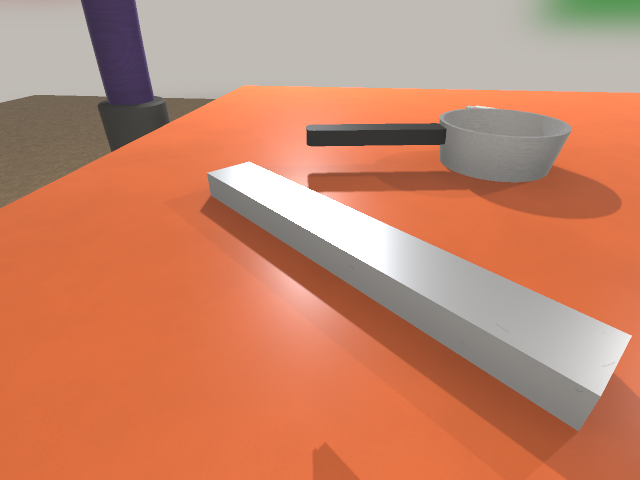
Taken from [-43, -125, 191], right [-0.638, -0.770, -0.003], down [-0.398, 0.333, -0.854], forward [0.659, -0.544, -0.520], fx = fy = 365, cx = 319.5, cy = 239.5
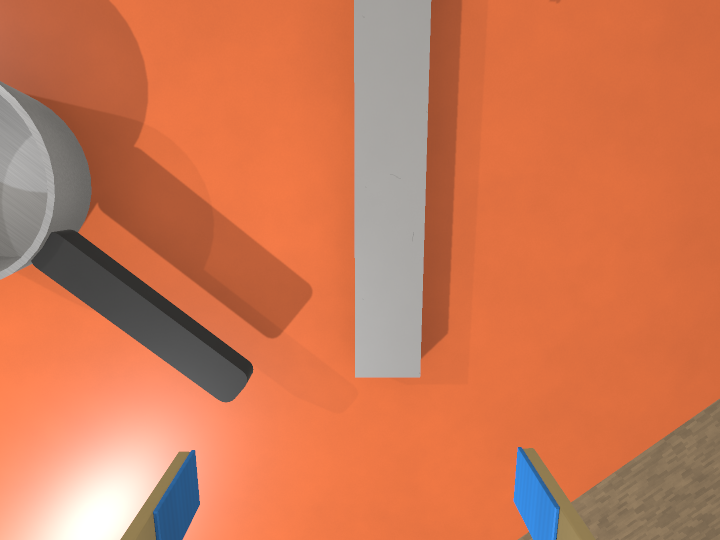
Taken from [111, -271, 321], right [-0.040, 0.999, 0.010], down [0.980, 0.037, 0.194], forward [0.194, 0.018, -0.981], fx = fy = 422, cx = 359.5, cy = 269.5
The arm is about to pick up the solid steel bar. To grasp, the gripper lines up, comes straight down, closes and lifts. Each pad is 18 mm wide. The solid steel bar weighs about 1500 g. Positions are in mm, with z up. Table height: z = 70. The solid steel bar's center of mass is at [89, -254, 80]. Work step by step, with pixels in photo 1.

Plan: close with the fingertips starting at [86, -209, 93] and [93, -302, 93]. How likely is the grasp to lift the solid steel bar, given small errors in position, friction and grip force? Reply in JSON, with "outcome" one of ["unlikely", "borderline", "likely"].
Open fingertips: [284, 250] and [397, 195]
Their height above the table: 23 mm
Way in: clear.
Between the pads: nothing. They close 4 mm short of it.
Answer: {"outcome": "unlikely"}
